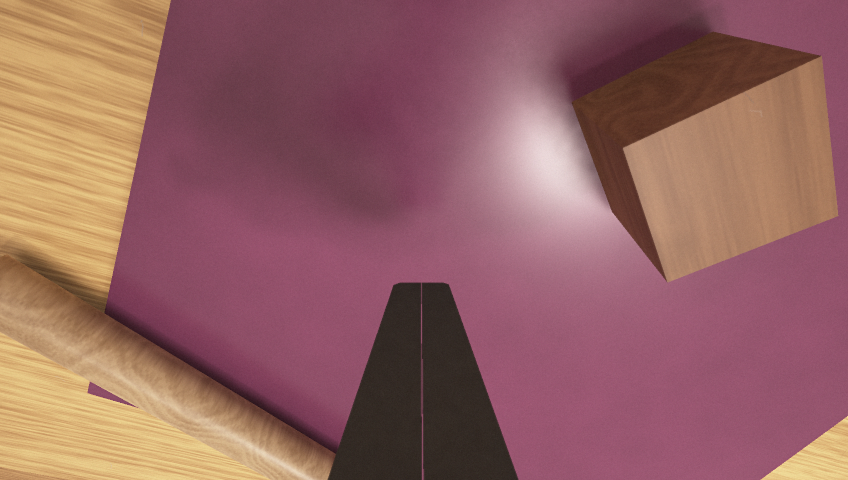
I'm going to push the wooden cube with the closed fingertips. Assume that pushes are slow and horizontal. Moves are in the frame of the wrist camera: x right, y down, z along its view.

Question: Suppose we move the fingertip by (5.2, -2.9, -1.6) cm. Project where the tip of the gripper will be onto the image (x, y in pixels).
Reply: (648, 169)

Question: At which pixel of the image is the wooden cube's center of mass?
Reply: (690, 153)

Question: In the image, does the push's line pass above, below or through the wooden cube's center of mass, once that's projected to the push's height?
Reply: Above it

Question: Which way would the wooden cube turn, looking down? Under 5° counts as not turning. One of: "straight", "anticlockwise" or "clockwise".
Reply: clockwise
